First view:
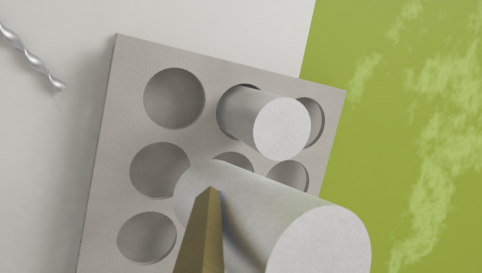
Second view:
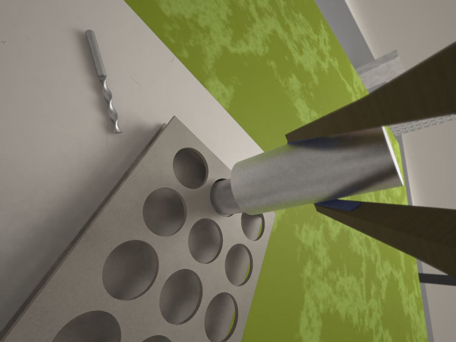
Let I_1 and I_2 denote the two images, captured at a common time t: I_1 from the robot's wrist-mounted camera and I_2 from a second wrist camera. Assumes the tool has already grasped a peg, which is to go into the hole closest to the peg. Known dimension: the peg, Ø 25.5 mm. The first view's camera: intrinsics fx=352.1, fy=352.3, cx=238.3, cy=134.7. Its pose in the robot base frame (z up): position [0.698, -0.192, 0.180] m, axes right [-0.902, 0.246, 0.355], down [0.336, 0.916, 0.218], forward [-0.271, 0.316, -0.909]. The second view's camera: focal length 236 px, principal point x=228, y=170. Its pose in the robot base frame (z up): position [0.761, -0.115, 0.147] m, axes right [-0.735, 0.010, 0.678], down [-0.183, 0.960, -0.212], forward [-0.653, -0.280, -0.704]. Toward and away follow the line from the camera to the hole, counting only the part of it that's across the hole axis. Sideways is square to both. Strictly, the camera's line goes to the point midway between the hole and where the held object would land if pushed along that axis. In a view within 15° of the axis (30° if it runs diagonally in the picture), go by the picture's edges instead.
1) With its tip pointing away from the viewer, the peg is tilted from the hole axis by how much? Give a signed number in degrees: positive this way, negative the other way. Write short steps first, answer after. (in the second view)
If it were straight, the peg would be seen about 49° from end-on
It's seen about 58° from end-on
Its tail end leans 58 - 49 = 9° away from the viewer, so its tip points toward the viewer
Final answer: -9
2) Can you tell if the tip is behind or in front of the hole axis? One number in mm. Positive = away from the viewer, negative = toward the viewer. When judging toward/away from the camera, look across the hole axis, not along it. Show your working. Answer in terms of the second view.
The second view: tip at x=248, y=187, hole at x=166, y=211
The first view: tip at x=210, y=197, hole at x=161, y=171
Let g be the gap along the axis, d the offset away from the second view's camera, and s the offset downward in the second view
s ≈ -3.7 mm
In the second view it looks 37.5 mm out along the axis: 0.48 g + 0.88 d + 0.02 s = 37.5
In the first view it looks 10.5 mm across the axis (right is positive): 0.99 d + 0.15 s = 10.5
Solving: g = 57.8 mm, d = 11.2 mm
Final answer: +11.2
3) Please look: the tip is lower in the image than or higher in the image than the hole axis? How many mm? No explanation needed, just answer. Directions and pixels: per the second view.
higher, 3.7 mm
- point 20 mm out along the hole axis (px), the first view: x=168, y=186
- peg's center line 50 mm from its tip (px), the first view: x=301, y=258
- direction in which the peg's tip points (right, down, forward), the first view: [-0.45, -0.09, 0.89]
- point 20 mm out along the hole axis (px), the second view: x=184, y=208
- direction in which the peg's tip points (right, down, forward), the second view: [-0.76, 0.27, 0.59]
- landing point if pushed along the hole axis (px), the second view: x=181, y=202
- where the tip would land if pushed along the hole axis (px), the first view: x=176, y=151
